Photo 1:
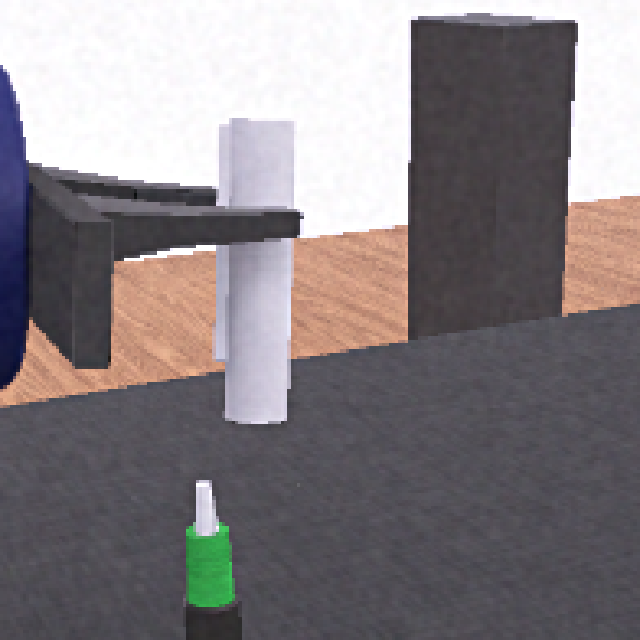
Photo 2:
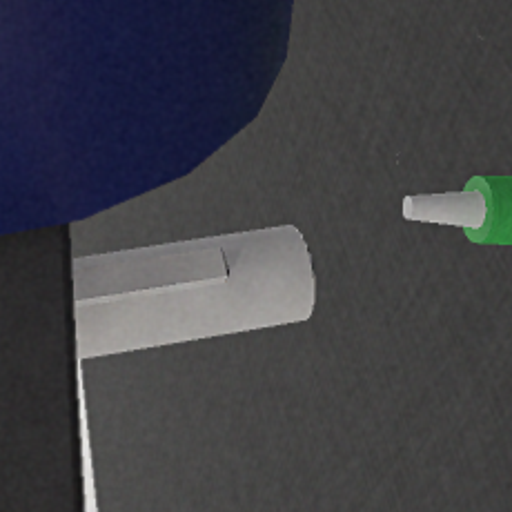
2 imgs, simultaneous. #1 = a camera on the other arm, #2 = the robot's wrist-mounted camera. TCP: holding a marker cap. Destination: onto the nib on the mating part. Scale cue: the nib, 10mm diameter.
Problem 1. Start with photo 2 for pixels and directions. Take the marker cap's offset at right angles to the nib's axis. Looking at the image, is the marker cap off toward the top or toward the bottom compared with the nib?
It's off toward the bottom of the image.

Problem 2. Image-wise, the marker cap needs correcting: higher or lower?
Higher
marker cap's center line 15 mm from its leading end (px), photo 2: (191, 290)
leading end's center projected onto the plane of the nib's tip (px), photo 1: (258, 473)

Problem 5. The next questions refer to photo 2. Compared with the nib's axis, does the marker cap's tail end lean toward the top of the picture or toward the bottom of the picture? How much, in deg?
down, 8°

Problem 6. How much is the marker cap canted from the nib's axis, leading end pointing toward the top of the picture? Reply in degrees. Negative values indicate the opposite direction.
+8
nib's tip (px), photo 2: (407, 207)
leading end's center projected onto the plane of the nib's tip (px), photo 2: (379, 271)
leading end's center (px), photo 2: (298, 272)
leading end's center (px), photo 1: (255, 418)

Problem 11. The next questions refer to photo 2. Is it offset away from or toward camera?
Away
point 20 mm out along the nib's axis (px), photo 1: (197, 390)
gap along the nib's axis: 11.9 mm
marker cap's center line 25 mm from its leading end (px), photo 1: (258, 294)
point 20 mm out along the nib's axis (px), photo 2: (261, 205)

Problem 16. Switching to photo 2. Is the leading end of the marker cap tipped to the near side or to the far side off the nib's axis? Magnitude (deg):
near side, 1°
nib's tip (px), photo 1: (203, 483)

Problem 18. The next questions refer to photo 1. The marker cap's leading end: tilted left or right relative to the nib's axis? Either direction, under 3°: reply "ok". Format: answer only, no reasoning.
left

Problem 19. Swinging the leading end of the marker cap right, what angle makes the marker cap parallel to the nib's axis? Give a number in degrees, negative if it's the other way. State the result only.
+4
